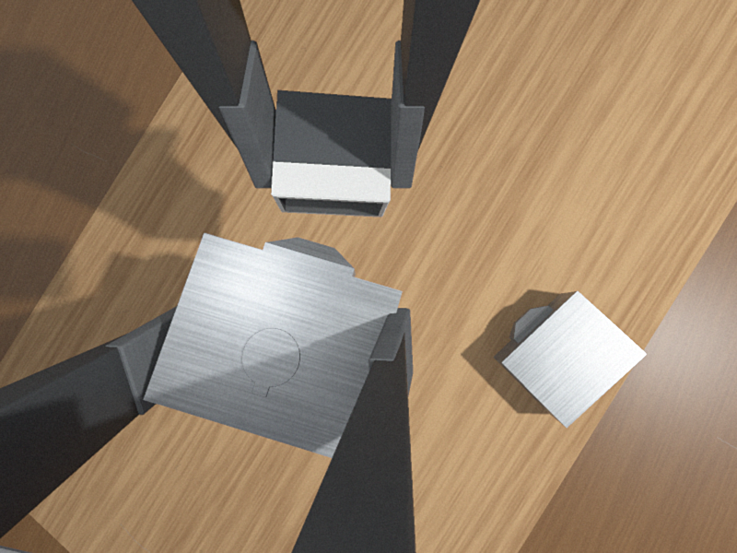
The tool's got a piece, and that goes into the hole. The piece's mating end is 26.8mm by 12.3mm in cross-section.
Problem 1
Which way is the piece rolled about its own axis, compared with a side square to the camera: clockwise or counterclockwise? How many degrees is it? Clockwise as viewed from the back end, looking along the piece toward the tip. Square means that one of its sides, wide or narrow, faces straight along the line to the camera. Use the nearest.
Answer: 11 deg counterclockwise
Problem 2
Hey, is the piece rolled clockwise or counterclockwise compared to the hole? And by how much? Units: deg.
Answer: 5 deg counterclockwise
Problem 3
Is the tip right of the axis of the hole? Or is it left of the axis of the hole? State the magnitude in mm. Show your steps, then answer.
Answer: Tip at [317, 244], hole at [331, 207]
Gap along the axis ≈ 8.5 mm
Pushed straight in, it lands at [318, 217]
Its miss has a component of 12.9 px left
Scale that way ≈ 3.44 px/mm
Offset = 12.9 / 3.44 = 3.8 mm
Answer: 3.8 mm left
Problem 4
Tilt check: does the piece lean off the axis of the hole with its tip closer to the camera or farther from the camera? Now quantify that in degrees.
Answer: 0 deg
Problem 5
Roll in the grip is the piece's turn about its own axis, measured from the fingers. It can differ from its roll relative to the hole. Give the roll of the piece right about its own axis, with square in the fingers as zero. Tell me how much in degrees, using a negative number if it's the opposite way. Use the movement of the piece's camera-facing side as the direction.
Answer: +15
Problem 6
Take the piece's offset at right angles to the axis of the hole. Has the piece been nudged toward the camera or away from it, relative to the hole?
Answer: Away from it
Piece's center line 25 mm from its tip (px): [292, 323]
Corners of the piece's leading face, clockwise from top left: [297, 237], [334, 248], [336, 251], [300, 241]
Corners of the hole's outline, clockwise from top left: [278, 197], [383, 203], [378, 216], [285, 211]
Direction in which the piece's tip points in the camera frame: [0.28, -0.95, 0.13]
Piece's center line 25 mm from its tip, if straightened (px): [314, 327]
